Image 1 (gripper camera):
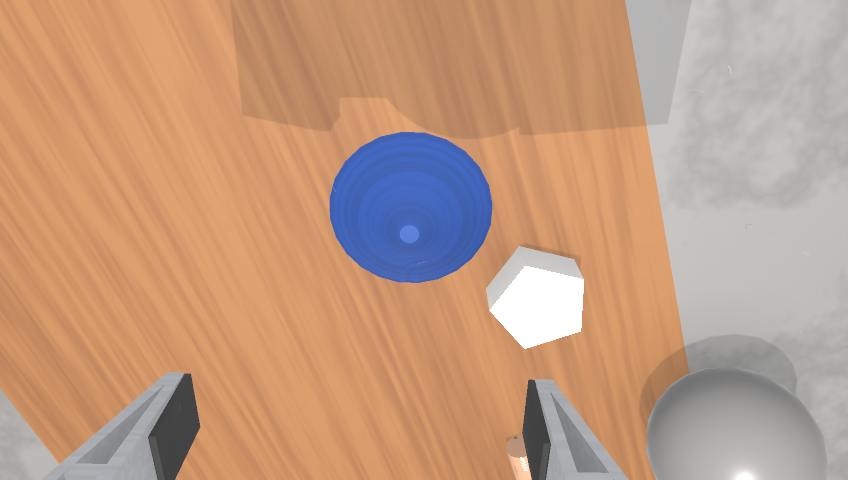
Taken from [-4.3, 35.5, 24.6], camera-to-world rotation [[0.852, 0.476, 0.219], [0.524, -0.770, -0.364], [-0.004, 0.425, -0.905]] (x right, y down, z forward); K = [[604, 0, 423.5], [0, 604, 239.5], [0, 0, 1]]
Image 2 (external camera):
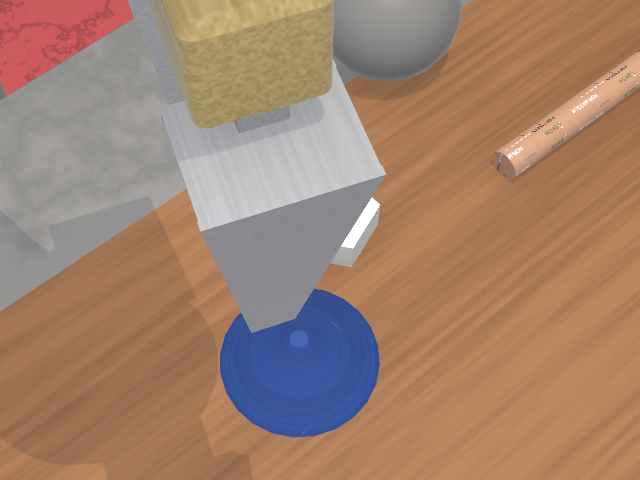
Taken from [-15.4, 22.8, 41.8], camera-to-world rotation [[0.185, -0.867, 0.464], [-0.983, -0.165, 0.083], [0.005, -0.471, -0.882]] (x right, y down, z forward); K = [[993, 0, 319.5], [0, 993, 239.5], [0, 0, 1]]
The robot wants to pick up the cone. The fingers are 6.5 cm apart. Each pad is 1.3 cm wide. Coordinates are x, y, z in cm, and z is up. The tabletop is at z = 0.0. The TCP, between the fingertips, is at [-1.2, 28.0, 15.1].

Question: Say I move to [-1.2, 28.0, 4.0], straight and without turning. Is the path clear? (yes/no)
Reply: yes

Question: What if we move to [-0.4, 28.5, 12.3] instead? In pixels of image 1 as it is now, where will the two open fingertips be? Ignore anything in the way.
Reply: [276, 322] and [545, 327]

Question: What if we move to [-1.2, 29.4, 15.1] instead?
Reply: [224, 350] and [567, 357]

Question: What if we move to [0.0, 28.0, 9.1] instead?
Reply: [307, 281] and [529, 285]

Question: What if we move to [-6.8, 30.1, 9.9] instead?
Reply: [89, 103] and [357, 109]

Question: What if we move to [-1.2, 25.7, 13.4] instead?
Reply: [183, 419] and [457, 424]

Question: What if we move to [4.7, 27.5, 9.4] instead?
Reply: [434, 367] and [645, 371]
